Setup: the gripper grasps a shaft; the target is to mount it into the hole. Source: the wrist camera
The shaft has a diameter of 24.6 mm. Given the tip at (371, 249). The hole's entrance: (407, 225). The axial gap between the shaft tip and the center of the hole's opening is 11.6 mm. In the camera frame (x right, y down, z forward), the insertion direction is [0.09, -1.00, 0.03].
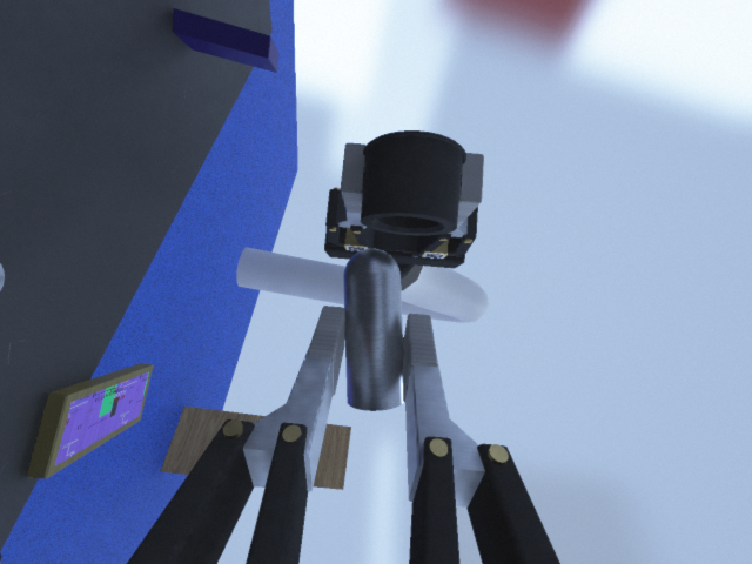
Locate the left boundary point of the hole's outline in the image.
(376, 223)

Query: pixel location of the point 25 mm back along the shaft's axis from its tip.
(373, 307)

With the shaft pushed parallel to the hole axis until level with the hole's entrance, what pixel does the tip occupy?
(373, 222)

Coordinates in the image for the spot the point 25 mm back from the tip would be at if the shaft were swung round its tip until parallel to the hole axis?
(365, 307)

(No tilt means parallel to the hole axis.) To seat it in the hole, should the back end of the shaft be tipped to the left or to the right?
left

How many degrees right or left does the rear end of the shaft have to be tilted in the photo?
7.0° left.

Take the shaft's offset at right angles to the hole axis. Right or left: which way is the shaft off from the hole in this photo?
It's off to the left.

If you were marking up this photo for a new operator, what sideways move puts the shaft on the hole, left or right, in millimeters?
Right, 15 mm

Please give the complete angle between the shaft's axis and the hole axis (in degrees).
7.0
